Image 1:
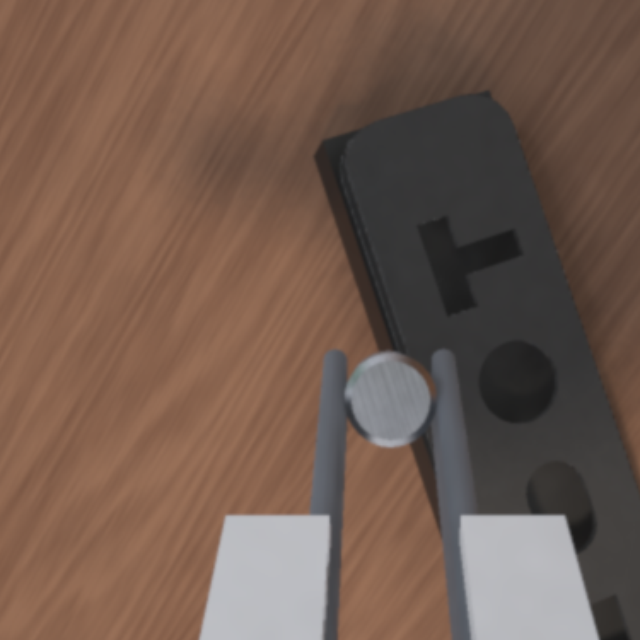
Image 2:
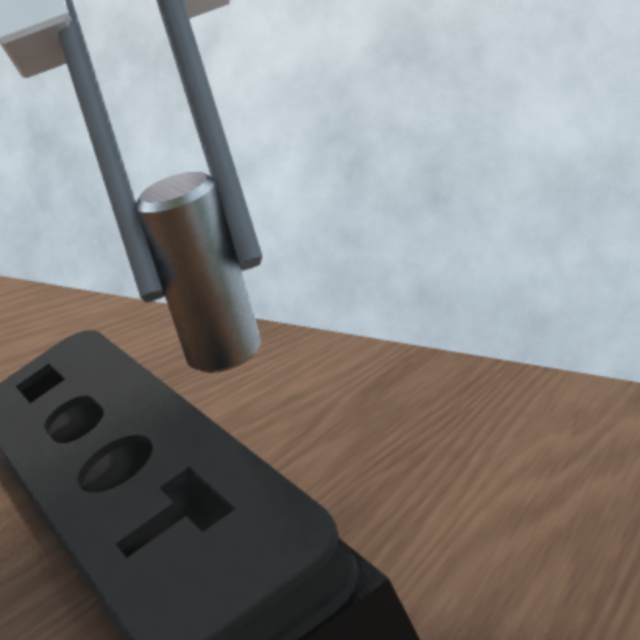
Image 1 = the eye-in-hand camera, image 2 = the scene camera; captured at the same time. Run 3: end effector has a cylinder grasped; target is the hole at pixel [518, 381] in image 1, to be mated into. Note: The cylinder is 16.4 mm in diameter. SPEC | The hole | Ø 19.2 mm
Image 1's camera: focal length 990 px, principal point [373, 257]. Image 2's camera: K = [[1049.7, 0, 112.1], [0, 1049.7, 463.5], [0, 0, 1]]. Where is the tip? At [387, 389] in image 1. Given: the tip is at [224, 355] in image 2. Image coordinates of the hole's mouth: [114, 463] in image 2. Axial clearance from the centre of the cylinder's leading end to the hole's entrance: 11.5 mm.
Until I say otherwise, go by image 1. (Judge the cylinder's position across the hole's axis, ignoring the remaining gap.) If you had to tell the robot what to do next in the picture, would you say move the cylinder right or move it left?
I'd say move it right.
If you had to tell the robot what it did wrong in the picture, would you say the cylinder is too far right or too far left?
I'd say it's too far left.
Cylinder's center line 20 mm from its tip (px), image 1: [389, 394]
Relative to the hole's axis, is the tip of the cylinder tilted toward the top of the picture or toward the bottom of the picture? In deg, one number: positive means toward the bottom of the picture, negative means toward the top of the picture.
0
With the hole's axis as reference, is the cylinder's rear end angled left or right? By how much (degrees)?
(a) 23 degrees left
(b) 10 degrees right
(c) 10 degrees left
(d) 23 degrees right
c
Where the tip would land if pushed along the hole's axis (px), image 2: [247, 396]
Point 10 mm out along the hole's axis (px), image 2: [93, 429]
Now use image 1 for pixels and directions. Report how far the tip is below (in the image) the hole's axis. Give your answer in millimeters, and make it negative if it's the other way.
0.9
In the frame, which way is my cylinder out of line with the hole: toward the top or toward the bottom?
bottom
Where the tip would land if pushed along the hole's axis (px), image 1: [378, 387]
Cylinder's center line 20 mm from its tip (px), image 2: [199, 271]
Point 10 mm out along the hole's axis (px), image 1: [532, 383]
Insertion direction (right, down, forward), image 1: [-0.17, 0.09, 0.98]
